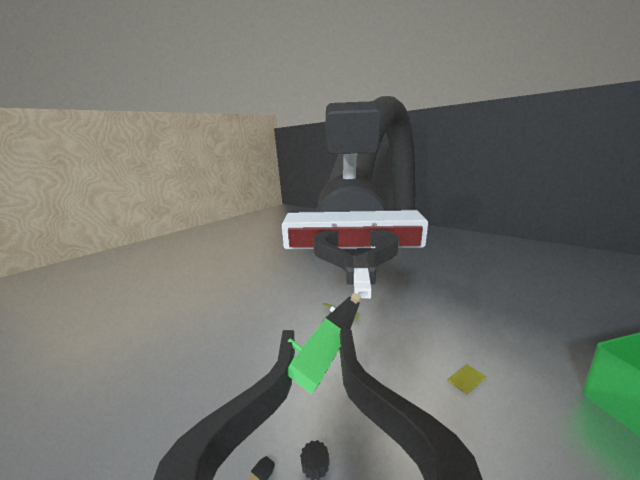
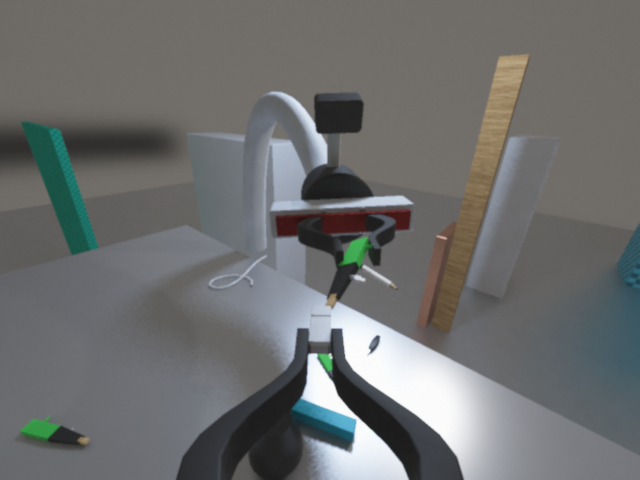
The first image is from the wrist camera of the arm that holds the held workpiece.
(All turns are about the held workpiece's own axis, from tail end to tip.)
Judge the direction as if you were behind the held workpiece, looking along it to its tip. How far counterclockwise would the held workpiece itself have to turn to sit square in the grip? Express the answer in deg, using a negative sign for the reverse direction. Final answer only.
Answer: +27

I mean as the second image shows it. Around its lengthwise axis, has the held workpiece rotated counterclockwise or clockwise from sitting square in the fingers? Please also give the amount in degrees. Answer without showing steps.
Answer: 27° counterclockwise
